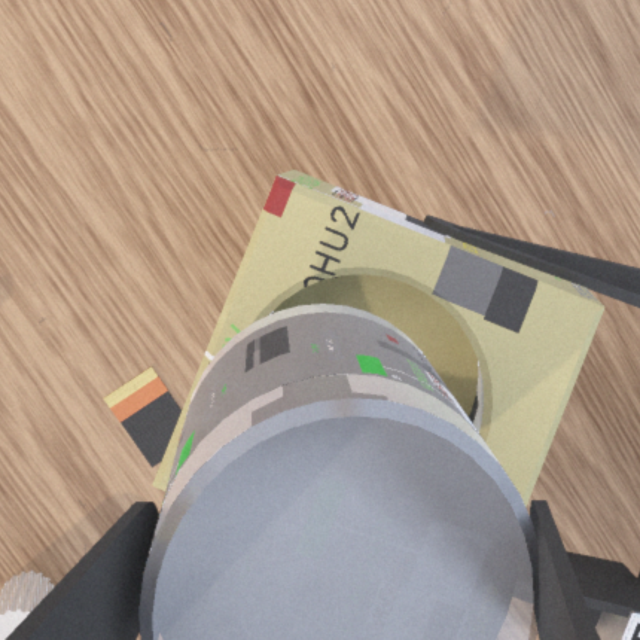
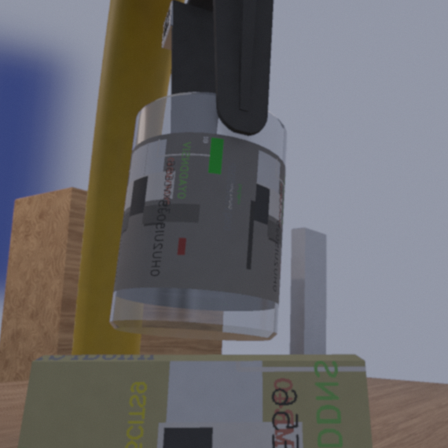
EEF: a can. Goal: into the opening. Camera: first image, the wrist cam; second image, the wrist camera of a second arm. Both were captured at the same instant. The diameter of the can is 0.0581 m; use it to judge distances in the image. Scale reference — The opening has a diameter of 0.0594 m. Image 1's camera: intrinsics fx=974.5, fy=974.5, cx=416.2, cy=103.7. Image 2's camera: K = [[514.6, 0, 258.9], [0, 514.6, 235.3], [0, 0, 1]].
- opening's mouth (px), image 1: (359,400)
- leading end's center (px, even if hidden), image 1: (318,433)
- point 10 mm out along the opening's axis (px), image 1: (356,412)
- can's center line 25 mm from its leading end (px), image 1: (325,473)
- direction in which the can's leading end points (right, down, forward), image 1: [-0.15, 0.02, 0.99]
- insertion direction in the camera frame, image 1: [0.02, 0.02, 1.00]
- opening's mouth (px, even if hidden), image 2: (207,380)
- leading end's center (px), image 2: (194,334)
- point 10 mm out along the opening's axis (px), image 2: (208,349)
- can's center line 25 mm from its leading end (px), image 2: (200,264)
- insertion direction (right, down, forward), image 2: [0.01, 0.92, -0.40]
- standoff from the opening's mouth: 1.65 cm
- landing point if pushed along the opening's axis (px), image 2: (192,383)
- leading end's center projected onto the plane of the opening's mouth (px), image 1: (326,411)
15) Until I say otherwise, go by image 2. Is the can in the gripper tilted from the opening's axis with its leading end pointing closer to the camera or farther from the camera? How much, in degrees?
9 degrees farther
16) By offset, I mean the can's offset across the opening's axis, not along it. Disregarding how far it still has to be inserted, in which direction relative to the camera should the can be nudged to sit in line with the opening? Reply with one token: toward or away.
toward
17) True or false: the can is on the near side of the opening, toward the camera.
False
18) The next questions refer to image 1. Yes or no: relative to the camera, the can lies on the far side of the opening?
Yes
